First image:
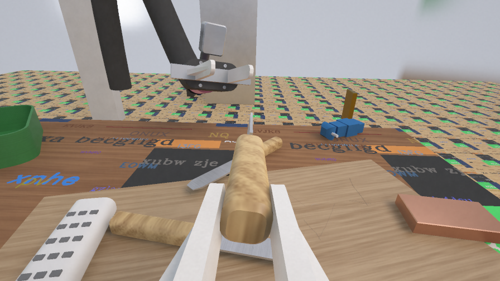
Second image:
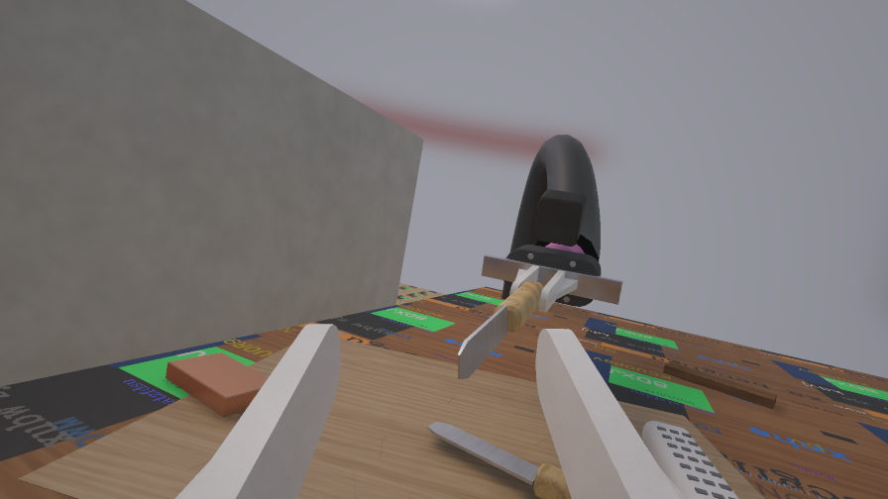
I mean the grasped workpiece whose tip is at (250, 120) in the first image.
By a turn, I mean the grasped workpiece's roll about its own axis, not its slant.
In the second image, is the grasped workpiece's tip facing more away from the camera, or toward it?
toward
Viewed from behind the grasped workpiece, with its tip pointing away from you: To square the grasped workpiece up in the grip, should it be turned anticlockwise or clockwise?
anticlockwise
